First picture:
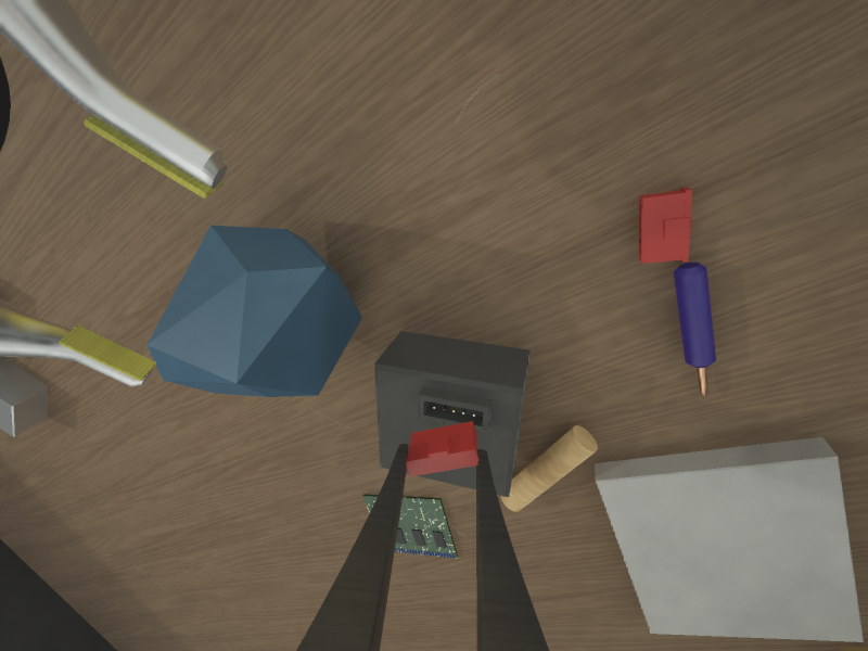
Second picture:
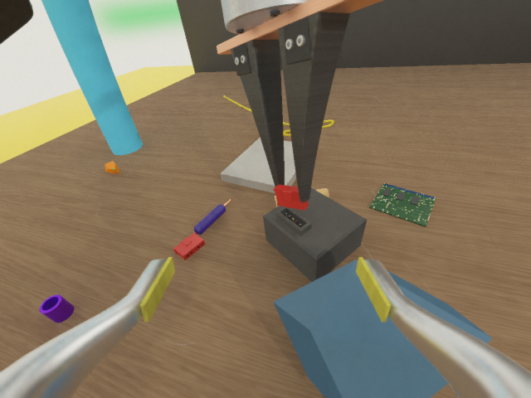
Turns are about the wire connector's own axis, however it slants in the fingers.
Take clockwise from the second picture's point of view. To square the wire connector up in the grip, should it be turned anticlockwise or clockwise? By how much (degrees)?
clockwise, 18°
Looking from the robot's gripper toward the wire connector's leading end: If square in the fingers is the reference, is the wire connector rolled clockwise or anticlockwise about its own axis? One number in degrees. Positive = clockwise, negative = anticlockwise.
-18
